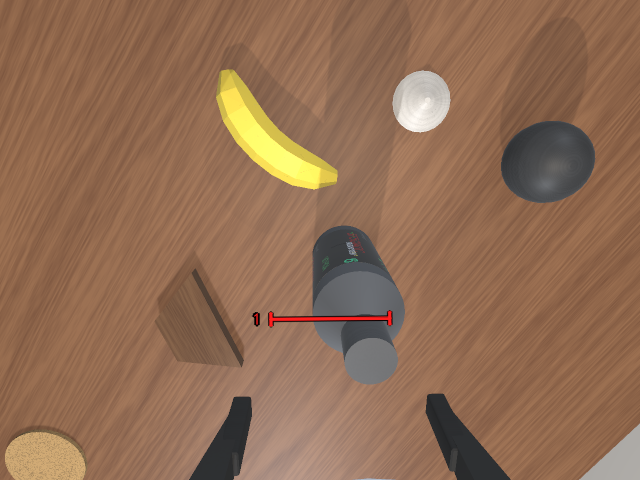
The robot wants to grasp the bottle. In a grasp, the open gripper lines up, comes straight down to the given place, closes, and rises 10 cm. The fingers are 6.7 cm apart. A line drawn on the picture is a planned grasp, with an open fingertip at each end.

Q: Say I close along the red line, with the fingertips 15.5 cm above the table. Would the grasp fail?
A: Yes
